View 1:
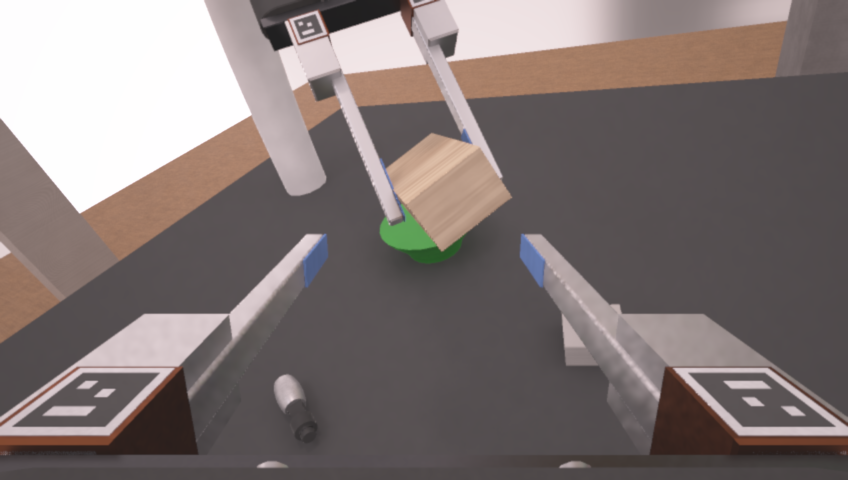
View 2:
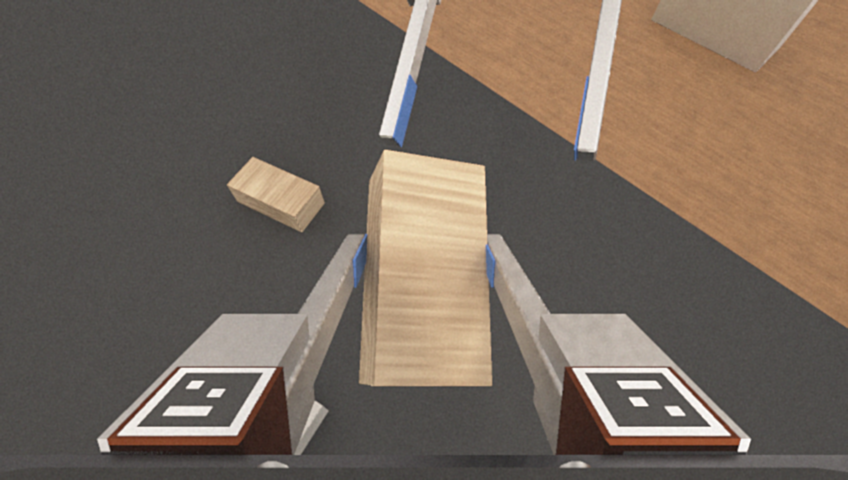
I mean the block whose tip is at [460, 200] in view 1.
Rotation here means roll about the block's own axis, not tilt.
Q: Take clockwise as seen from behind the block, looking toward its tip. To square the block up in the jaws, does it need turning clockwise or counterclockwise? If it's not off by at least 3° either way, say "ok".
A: counterclockwise
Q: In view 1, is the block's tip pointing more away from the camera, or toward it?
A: toward
